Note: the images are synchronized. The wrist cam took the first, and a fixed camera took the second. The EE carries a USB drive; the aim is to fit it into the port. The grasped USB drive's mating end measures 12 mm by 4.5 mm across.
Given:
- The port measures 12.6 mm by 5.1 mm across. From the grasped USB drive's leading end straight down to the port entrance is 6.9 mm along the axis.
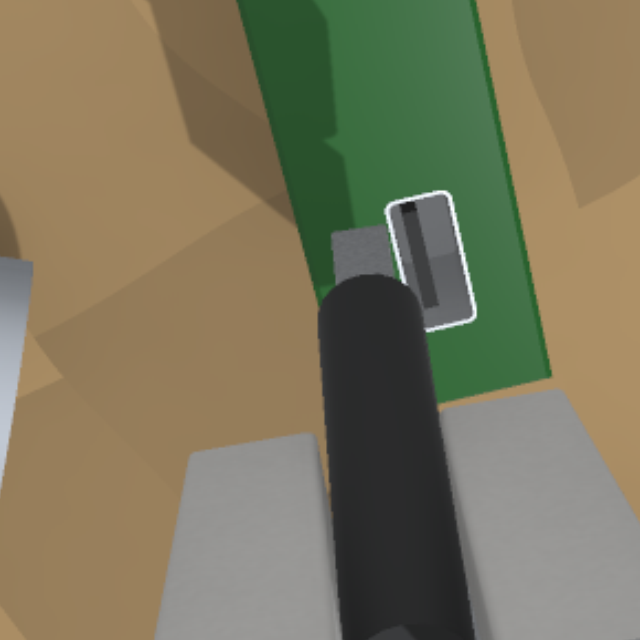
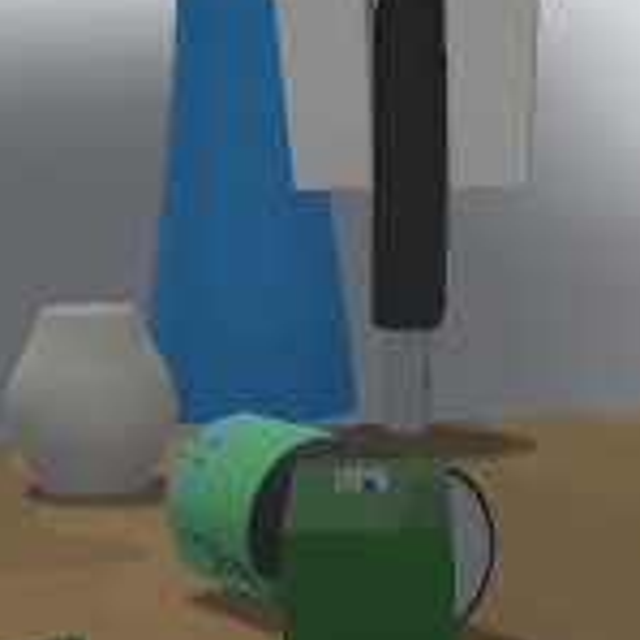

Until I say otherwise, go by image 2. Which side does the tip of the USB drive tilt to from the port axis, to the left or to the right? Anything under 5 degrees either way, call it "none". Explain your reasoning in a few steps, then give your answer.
Tip at (408, 425)
30 mm back along its center line: (411, 163)
If it were straight, that would be at (403, 163)
The difference has a component of 8.0 px to the right
At about 8.8 px/mm, that's 8.0 / 8.8 = 0.9 mm
Its tail end leans asin(0.9 / 30) = 2° that way, so its tip points to the left
Answer: none
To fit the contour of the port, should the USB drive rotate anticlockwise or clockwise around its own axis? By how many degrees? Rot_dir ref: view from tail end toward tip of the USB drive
4 degrees anticlockwise
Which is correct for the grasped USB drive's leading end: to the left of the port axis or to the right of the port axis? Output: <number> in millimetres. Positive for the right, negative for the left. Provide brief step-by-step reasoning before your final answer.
Tip at (408, 425), port at (361, 480)
Gap along the axis ≈ 6.9 mm
Pushed straight in, it lands at (408, 484)
Its miss has a component of 47.5 px to the right
Scale that way ≈ 8.58 px/mm
Offset = 47.5 / 8.58 = 5.5 mm
Answer: 5.5
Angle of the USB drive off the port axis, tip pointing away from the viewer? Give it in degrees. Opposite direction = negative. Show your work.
If it were straight, the USB drive would be seen about 80° from end-on
It's seen about 80° from end-on
Its tail end leans 80 - 80 = 0°
Answer: 0
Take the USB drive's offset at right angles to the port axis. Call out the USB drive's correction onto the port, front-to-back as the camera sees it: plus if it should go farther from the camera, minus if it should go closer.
+2.8 mm
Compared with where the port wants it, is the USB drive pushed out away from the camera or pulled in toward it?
Pulled in
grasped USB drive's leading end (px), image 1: (368, 290)
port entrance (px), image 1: (431, 262)
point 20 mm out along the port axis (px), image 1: (462, 387)
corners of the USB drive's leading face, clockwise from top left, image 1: (330, 231), (385, 222), (405, 348), (352, 356)
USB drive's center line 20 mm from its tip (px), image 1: (385, 426)
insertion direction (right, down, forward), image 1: [-0.13, -0.49, 0.86]
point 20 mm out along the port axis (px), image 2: (357, 309)
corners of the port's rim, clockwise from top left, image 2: (340, 471), (383, 470), (382, 490), (338, 491)
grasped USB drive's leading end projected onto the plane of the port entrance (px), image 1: (361, 250)
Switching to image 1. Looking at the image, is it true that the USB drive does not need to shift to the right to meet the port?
No
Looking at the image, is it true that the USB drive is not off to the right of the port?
Yes
